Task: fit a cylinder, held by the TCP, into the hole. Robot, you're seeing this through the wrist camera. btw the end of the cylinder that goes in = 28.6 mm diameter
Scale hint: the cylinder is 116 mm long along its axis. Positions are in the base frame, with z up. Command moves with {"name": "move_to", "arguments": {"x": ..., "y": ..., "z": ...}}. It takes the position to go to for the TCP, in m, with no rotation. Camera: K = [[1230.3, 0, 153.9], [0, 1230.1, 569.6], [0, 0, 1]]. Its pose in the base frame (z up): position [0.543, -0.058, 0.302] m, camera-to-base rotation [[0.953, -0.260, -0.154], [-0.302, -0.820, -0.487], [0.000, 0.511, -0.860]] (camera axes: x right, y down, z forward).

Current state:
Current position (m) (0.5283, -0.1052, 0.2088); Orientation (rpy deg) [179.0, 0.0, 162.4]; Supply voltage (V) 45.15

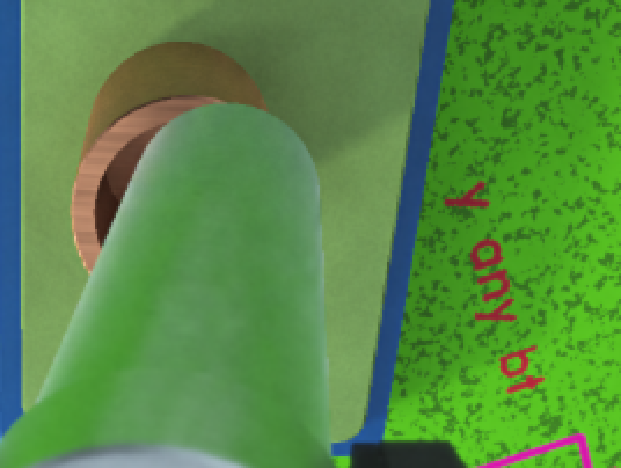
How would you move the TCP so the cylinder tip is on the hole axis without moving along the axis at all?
{"name": "move_to", "arguments": {"x": 0.5208, "y": -0.1094, "z": 0.2088}}
